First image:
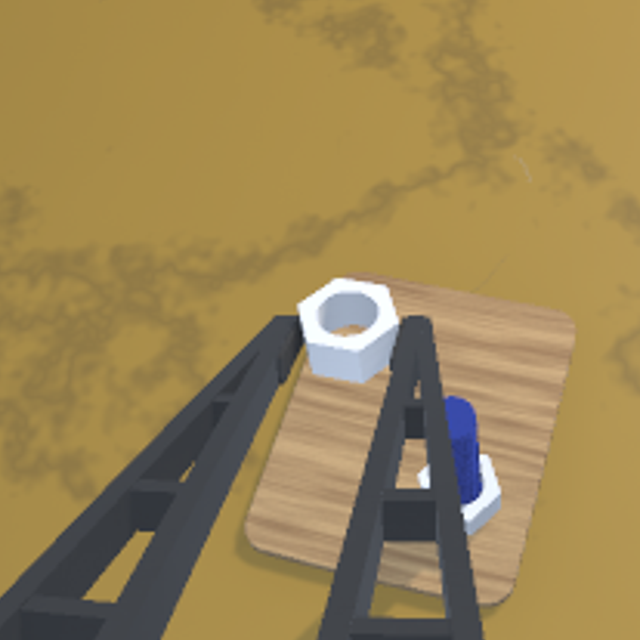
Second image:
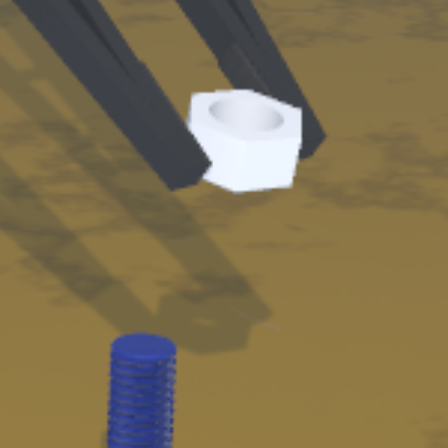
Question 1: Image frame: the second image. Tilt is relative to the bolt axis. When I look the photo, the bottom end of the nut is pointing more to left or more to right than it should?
left

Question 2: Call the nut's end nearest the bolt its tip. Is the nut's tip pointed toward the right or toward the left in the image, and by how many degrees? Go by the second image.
Toward the left, 8°

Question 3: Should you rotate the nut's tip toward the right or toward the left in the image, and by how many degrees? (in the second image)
Toward the right, 8°

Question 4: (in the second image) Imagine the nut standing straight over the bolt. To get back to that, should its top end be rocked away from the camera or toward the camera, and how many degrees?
Away from the camera, 9 degrees.

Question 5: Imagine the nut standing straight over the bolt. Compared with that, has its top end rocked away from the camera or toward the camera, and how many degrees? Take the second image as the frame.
Toward the camera, 9 degrees.

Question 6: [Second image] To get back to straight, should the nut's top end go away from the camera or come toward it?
Away

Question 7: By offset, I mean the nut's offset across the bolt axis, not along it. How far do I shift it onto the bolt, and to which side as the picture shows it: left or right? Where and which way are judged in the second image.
9.8 mm to the left

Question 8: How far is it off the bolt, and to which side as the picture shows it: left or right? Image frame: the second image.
9.8 mm to the right

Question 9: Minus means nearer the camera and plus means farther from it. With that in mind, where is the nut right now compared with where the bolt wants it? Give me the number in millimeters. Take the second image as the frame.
+8.6 mm
